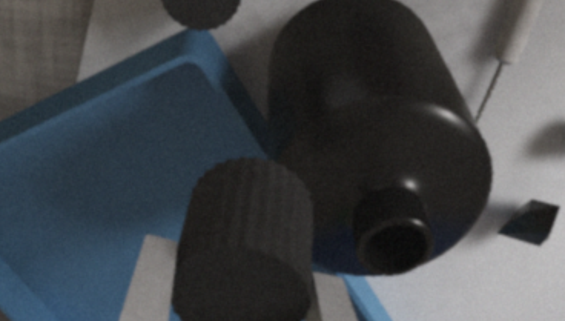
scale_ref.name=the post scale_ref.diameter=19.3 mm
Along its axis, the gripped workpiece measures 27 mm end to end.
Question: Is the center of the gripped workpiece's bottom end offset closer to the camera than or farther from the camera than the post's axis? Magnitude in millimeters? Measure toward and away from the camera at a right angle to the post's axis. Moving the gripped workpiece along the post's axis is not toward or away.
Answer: 29.1 mm closer

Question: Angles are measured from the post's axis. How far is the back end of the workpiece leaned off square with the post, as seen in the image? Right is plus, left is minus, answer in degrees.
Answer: -3°

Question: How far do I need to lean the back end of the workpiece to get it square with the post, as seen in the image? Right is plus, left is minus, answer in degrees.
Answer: 3°

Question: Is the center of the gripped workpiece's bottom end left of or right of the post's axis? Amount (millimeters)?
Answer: 30.9 mm left
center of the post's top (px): [395, 249]
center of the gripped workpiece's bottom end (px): [251, 207]
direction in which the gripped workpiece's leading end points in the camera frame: [0.09, -0.34, 0.94]
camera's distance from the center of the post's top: 17.4 cm
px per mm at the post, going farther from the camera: 3.0
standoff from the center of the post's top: 13.3 mm
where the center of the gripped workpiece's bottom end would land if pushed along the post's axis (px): [252, 170]
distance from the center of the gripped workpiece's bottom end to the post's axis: 42.5 mm
